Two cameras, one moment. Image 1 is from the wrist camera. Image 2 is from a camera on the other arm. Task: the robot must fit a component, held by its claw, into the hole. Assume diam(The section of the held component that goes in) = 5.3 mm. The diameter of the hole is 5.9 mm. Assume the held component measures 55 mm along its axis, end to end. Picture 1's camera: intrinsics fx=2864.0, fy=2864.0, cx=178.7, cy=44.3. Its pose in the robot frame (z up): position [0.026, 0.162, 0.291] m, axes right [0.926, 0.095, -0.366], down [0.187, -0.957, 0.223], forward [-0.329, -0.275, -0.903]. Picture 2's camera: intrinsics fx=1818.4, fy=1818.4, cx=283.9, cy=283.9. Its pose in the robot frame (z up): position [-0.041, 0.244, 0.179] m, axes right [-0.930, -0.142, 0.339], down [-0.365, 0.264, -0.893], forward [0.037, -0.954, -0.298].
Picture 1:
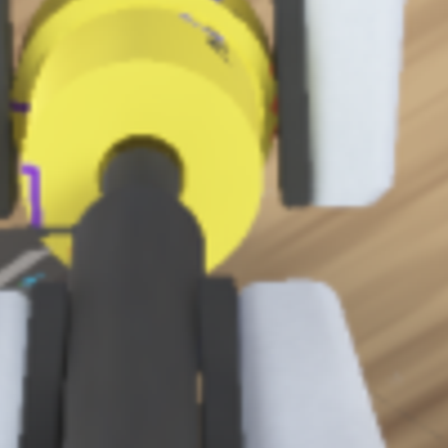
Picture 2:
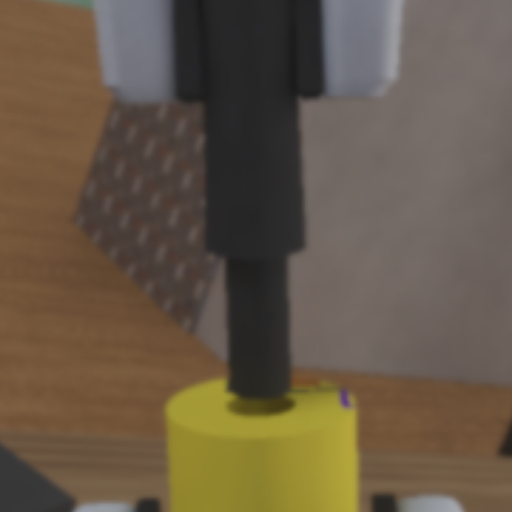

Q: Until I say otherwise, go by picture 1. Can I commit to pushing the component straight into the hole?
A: Yes. It's lined up and straight, so push it straight in.
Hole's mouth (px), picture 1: (141, 176)
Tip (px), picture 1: (141, 185)
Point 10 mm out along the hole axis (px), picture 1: (139, 228)
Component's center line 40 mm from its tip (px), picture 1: (130, 430)
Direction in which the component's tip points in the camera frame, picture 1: [0.00, -0.27, 0.96]
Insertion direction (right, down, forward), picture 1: [0.00, -0.28, 0.96]
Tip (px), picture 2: (260, 390)
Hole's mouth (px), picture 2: (260, 405)
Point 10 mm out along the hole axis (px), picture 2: (257, 290)
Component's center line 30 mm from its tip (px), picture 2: (249, 31)
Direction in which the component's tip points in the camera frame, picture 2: [0.03, 0.96, 0.27]
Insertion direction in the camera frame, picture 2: [0.03, 0.96, 0.26]
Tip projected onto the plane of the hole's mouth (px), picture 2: (260, 404)
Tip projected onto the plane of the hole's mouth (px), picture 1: (141, 179)
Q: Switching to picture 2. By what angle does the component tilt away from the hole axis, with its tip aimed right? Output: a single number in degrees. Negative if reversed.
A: 0
